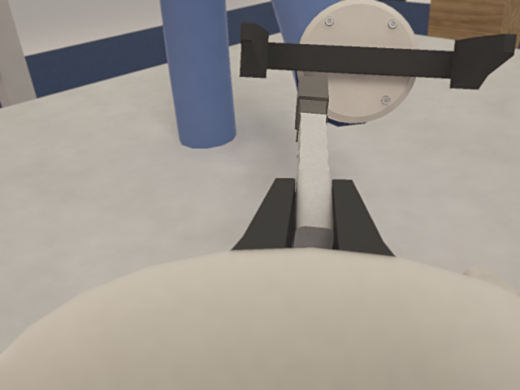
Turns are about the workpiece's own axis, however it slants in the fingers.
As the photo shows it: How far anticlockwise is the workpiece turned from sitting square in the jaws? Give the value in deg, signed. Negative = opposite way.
-5
